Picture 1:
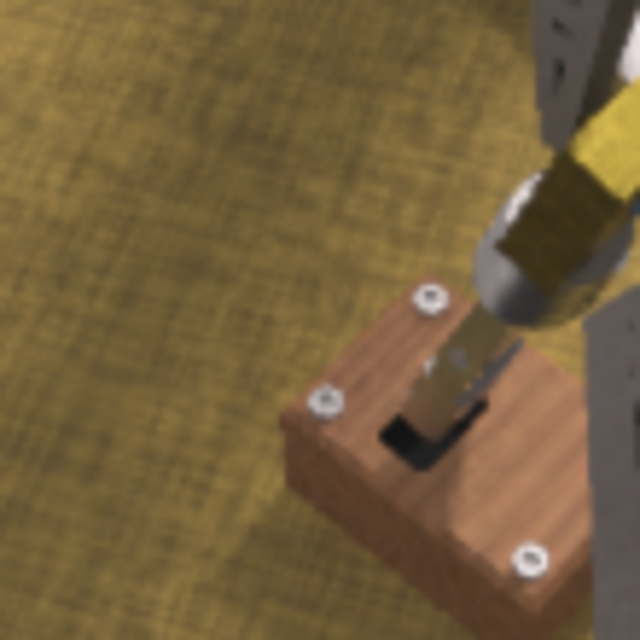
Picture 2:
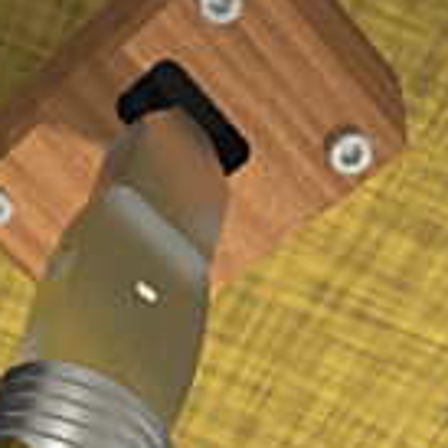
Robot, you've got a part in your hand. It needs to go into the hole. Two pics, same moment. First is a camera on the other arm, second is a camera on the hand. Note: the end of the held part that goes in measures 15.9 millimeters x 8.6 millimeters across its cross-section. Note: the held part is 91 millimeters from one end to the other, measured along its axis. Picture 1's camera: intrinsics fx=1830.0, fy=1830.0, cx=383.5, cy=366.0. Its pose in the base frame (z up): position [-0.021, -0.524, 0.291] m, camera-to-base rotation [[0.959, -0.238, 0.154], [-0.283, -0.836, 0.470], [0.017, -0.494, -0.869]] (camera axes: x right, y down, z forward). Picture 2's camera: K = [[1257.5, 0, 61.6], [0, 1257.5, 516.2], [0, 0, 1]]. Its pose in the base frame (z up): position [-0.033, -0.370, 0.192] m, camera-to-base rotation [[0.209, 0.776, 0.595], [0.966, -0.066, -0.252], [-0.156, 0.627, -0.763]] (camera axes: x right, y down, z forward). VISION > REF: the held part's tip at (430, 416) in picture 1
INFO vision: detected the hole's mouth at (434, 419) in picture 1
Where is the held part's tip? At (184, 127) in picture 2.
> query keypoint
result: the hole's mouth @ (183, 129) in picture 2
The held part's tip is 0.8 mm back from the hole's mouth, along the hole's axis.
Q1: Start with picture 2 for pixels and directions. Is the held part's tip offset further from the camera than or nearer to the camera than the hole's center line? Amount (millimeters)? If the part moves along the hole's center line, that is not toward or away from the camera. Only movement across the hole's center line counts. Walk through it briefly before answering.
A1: Picture 2: tip at (184, 127), hole at (183, 129)
Picture 1: tip at (430, 416), hole at (434, 419)
Let g be the gap along the axis, d the offset away from picture 2's camera, and s the offset to the right in picture 2
s ≈ 0.1 mm
In picture 2 it looks -0.3 mm out along the axis: 0.38 g + 0.92 d = -0.3
In picture 1 it looks 0.4 mm out along the axis: 0.47 g + 0.02 d + 0.88 s = 0.4
Solving: g = 0.7 mm, d = -0.6 mm
Answer: 0.6 mm nearer

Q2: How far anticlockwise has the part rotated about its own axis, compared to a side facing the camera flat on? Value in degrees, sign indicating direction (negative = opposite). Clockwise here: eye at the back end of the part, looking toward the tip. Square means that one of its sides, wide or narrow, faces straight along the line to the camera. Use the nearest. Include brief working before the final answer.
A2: Across its tip, its midline runs from (167, 110) to (201, 144)
Square to the camera, that would run from (160, 119) to (208, 135)
So it's rolled about 31° clockwise
Answer: -31

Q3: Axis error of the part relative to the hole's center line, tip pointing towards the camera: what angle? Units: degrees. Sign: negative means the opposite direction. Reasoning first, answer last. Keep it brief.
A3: If it were straight, the part would be seen about 22° from end-on
It's seen about 37° from end-on
Its back end leans 37 - 22 = 15° further from the camera, so its tip points nearer to the camera
Answer: +15

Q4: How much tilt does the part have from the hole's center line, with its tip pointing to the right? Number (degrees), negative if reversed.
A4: +4
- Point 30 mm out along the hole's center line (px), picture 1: (442, 325)
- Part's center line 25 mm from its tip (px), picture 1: (476, 354)
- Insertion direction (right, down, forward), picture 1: [-0.02, 0.49, 0.87]
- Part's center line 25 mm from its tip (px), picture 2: (144, 249)
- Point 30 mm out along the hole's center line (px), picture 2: (162, 231)
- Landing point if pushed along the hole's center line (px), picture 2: (184, 125)
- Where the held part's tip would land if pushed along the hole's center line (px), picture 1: (430, 419)
